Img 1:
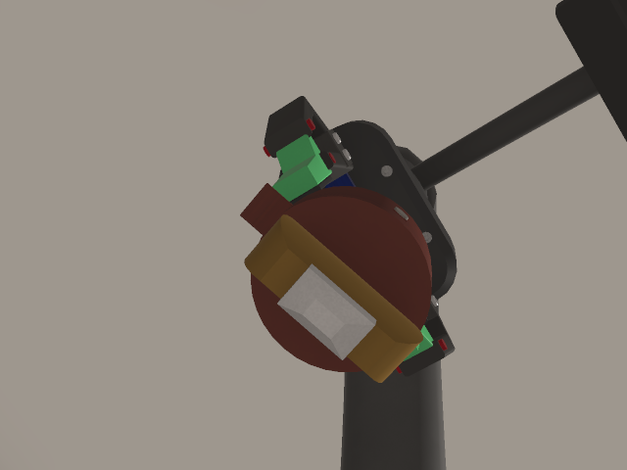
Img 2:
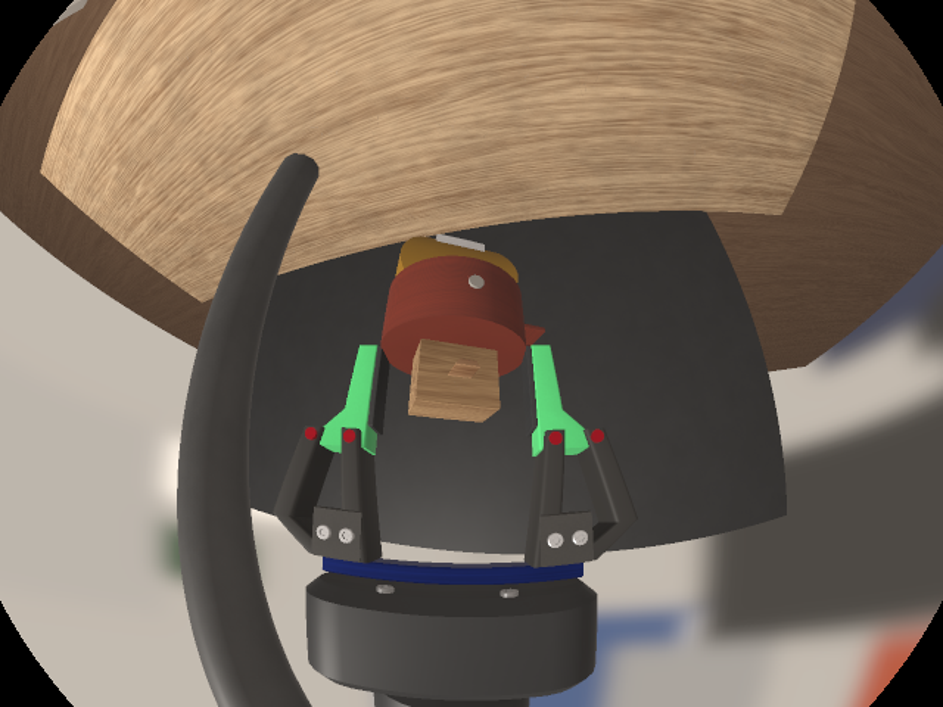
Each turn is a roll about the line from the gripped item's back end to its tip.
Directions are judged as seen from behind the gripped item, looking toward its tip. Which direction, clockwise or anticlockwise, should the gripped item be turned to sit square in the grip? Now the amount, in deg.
18 degrees anticlockwise

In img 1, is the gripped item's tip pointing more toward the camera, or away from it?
toward

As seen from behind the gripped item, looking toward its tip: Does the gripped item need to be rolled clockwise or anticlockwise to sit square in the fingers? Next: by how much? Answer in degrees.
18 degrees anticlockwise

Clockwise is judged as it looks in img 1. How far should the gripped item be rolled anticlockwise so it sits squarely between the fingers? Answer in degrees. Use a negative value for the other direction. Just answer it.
-18

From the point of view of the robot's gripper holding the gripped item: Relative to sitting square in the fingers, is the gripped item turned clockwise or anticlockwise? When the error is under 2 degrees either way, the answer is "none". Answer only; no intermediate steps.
clockwise
